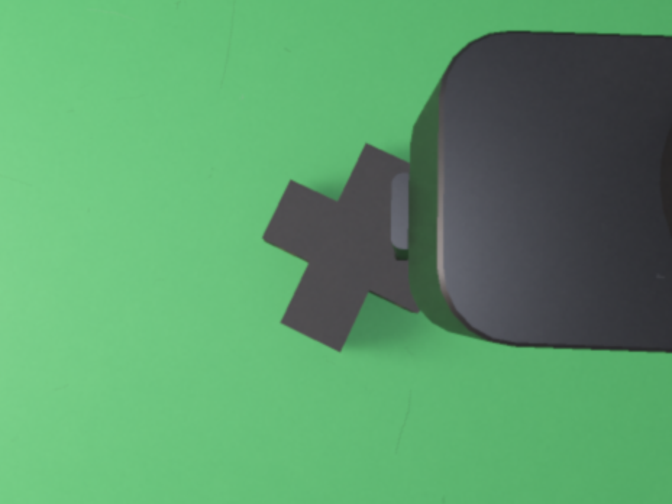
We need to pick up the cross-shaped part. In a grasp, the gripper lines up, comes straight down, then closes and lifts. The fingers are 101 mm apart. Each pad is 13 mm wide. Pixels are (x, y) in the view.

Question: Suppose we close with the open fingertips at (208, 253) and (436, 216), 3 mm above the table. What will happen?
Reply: It's held firmly, and lifts cleanly.
